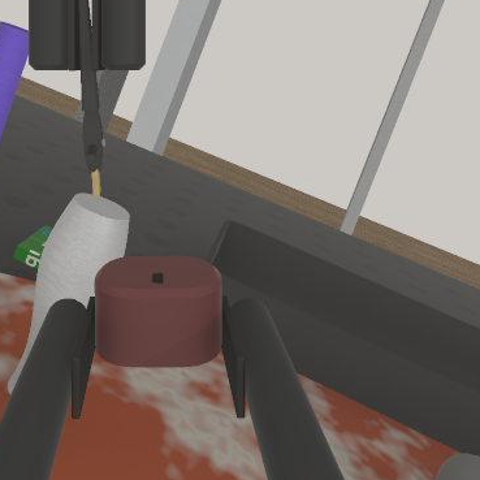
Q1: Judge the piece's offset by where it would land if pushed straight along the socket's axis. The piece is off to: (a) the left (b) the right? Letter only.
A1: a

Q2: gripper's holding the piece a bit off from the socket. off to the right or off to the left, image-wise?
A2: to the left

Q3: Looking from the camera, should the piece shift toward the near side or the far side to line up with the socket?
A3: Near side

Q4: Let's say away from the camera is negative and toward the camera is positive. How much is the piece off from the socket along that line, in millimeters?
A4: -8.1 mm

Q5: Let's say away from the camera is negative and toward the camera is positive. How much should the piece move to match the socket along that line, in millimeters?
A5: +8.1 mm

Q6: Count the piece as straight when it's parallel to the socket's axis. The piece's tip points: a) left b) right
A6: b
